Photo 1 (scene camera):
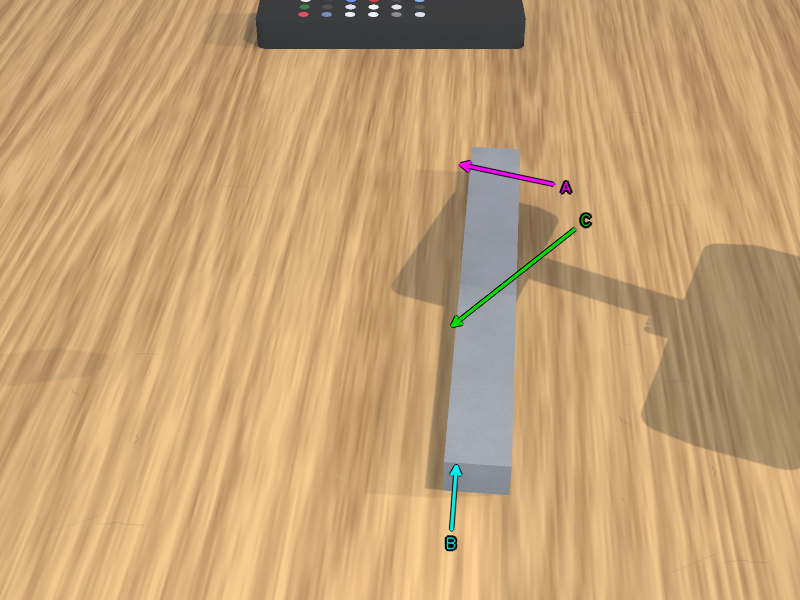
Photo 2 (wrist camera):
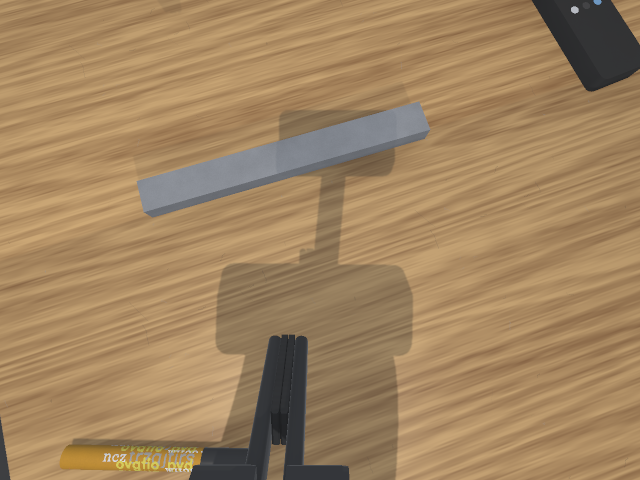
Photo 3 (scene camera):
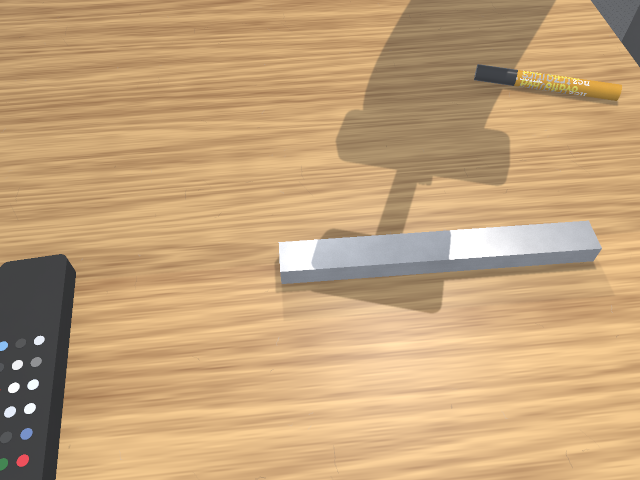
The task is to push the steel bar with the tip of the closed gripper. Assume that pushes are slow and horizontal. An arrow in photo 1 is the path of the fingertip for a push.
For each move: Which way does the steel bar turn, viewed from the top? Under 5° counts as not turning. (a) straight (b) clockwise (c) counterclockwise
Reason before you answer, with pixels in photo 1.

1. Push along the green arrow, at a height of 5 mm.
Center of mass: (487, 293)
Path: (574, 229) to (452, 325)
The line of the push goes through the center of mass.
That leaves almost no lever to turn it.
Answer: a
